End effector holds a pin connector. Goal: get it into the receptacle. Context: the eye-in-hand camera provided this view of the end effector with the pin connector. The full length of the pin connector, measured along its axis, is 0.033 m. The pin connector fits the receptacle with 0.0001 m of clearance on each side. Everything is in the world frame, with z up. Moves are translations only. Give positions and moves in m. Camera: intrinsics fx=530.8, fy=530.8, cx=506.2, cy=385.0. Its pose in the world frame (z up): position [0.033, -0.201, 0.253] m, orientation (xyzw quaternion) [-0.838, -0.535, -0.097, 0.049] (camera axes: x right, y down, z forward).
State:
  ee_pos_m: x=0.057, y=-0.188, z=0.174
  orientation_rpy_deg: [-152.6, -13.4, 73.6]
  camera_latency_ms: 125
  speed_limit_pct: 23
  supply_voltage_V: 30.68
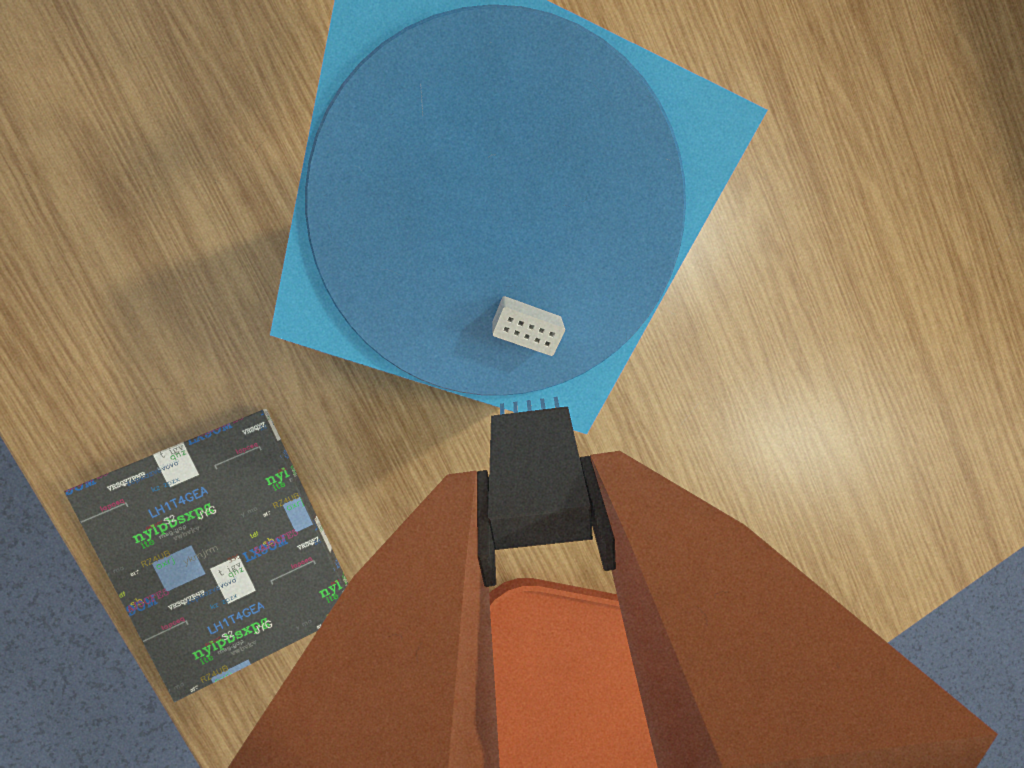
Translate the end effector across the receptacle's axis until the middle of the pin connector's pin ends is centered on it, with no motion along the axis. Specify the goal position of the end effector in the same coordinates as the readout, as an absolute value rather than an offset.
x=0.054, y=-0.185, z=0.176
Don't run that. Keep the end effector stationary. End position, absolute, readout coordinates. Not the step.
x=0.057, y=-0.188, z=0.174
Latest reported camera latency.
125 ms
